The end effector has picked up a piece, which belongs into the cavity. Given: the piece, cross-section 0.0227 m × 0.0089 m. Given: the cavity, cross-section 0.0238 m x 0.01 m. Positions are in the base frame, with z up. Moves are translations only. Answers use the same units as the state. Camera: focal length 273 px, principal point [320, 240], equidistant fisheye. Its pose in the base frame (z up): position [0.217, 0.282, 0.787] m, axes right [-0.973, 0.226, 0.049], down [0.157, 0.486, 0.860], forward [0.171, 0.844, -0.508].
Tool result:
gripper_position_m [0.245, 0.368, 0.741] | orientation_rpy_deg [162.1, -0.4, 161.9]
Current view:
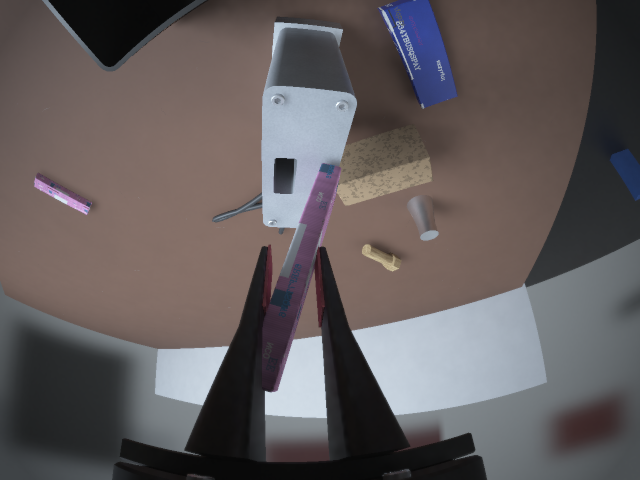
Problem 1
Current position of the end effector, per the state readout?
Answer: [0.245, 0.368, 0.741]
